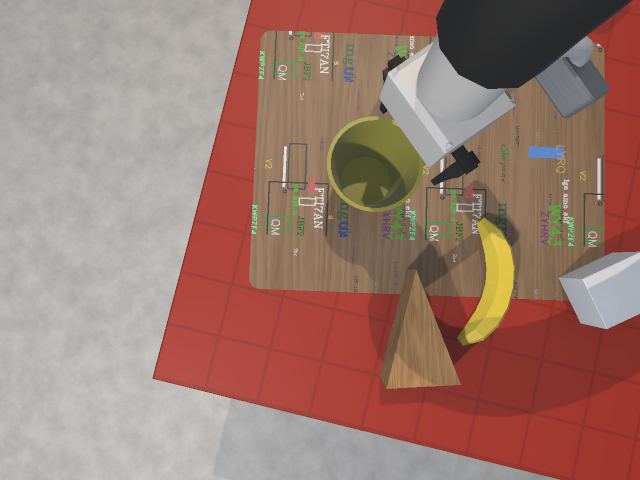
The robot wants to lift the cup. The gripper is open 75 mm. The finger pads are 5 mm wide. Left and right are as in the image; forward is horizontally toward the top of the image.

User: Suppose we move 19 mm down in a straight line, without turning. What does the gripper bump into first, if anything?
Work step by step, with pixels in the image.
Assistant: Path of the gripper's tip: (408, 145) to (404, 151)
Height above the table: 66 mm to 46 mm
Nothing is in the way.
Answer: Nothing
